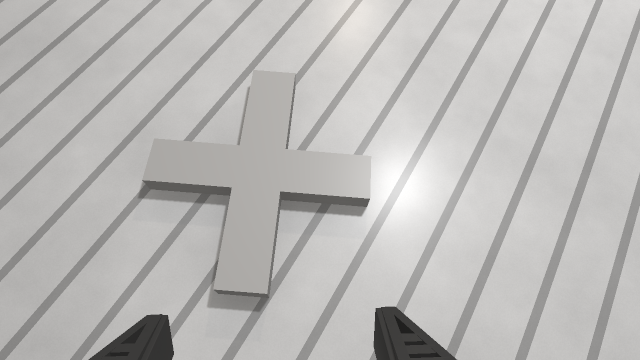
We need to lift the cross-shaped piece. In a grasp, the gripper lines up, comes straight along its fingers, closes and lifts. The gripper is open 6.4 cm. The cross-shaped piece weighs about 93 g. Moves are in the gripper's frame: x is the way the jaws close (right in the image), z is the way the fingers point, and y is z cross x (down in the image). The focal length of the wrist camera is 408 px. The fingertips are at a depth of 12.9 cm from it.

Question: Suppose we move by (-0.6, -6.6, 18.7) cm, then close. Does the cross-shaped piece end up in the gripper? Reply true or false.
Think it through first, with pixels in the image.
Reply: Open fingertips: (230, 66) and (323, 66)
Their height above the table: 1.6 cm
Way in: clear.
The fingers overlap it by 0.4 cm from their tips.
Width at the pads: 2.9 cm
Once gripped, the pads press on it about 5° from head-on.
Weight: about 93 g
Center of mass: (260, 172)
The pads can hold that.
Answer: true

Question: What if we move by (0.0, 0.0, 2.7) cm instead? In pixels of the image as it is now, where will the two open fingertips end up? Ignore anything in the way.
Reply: (193, 283) and (362, 278)

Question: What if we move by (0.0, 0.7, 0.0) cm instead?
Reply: (174, 352) and (373, 345)

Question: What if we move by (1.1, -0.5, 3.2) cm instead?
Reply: (224, 264) and (388, 260)

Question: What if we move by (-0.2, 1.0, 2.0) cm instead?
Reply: (186, 317) and (359, 311)
